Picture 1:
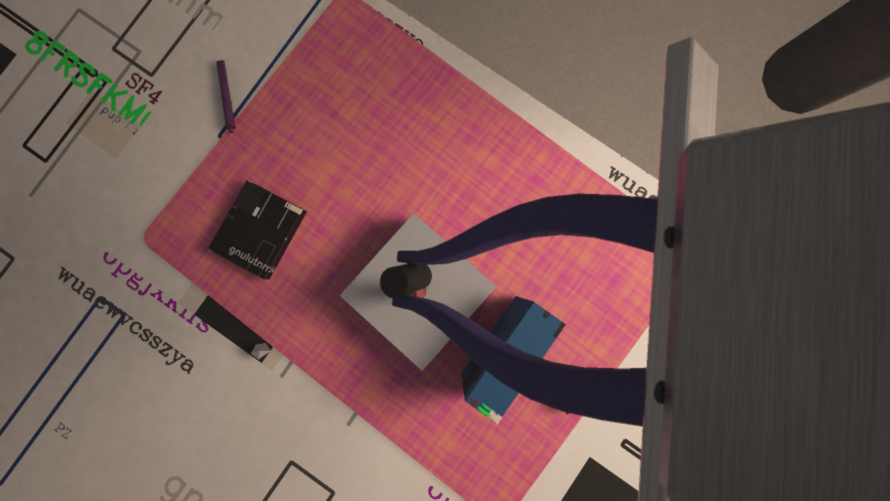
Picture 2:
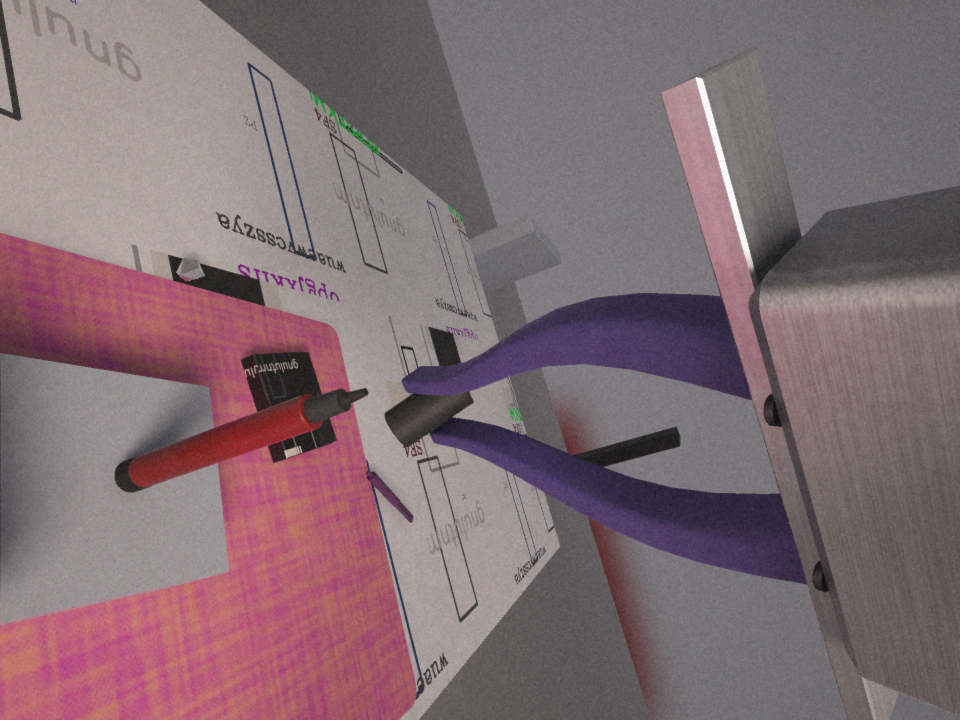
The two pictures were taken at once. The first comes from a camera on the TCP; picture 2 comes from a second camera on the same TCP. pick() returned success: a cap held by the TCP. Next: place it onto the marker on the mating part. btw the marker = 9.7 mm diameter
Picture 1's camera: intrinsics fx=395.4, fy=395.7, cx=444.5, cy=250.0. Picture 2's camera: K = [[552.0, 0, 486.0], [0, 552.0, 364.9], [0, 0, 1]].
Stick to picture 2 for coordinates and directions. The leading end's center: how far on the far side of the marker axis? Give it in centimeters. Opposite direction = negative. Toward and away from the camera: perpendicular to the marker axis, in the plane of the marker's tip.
-0.35
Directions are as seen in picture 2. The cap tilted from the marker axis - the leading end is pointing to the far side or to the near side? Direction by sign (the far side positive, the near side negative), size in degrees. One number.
-16
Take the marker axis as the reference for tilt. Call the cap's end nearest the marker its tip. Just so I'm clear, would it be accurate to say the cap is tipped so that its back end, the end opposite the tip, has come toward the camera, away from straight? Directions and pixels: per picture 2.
No
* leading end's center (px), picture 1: (419, 275)
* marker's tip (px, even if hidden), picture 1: (401, 299)
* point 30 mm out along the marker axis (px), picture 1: (393, 303)
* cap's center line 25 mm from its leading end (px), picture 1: (396, 281)
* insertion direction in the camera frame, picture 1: [0.01, 0.06, 1.00]
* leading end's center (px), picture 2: (396, 430)
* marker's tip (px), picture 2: (366, 391)
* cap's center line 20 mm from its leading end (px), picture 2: (443, 398)
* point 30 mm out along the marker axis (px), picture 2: (438, 365)
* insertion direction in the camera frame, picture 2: [-0.90, 0.31, 0.30]
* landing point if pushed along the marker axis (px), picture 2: (375, 436)
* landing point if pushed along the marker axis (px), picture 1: (420, 275)
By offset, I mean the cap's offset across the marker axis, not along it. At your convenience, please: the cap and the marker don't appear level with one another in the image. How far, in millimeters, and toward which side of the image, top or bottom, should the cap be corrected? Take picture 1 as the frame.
Toward the bottom, 13.2 mm
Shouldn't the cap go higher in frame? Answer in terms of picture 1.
No
